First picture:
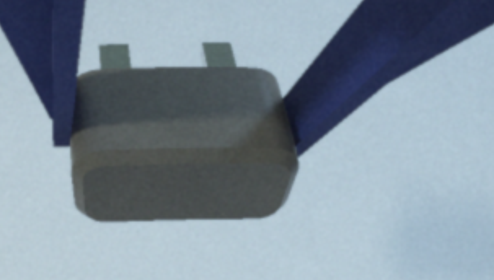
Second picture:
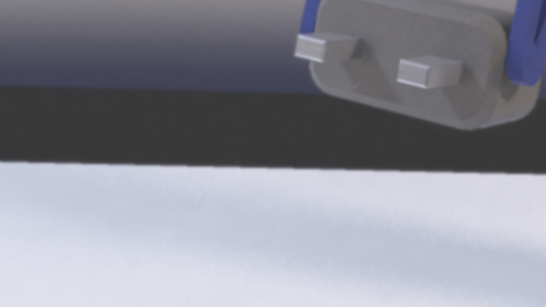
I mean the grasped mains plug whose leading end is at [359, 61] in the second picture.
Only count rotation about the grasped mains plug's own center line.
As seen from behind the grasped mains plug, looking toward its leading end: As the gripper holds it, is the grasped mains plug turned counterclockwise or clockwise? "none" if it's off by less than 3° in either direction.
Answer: counterclockwise

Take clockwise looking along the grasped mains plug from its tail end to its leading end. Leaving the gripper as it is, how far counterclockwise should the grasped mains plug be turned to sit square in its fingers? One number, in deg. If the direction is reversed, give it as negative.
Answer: -6

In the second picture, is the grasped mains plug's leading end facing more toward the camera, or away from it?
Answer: toward
